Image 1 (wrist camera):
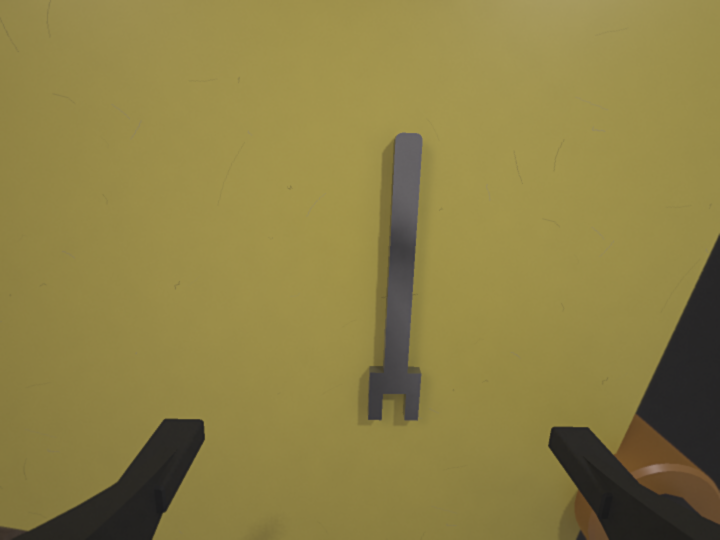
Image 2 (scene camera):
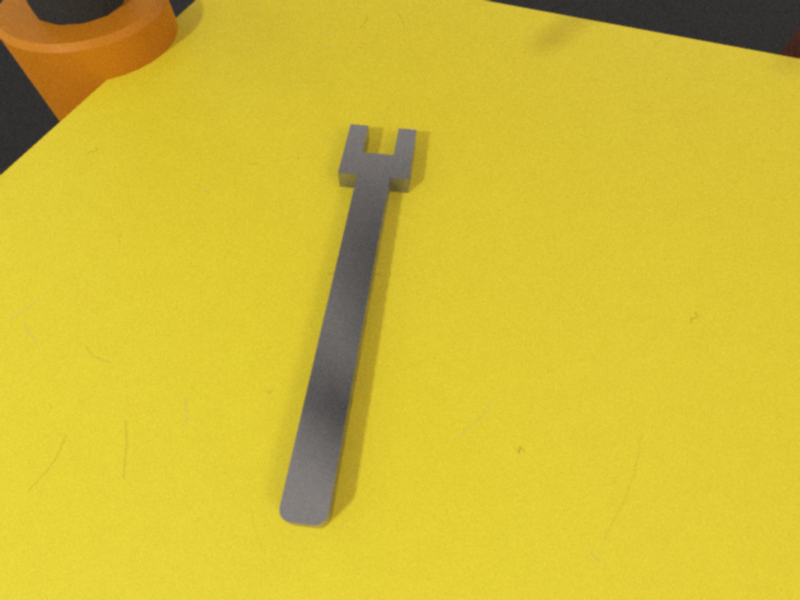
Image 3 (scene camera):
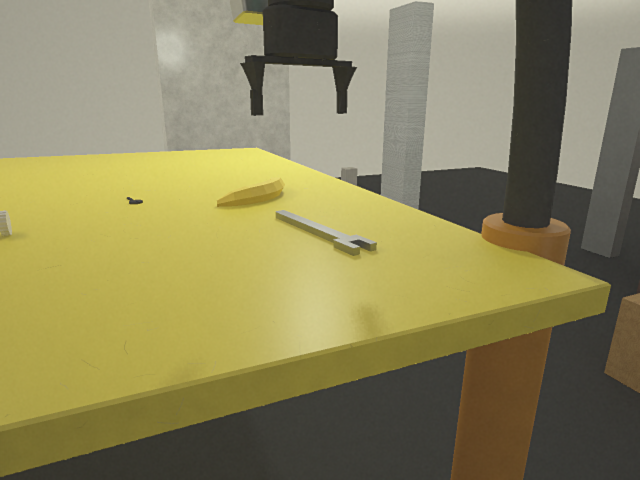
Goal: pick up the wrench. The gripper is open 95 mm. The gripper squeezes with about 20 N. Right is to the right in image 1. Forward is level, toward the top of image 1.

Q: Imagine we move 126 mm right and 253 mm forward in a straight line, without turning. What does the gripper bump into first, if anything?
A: Nothing
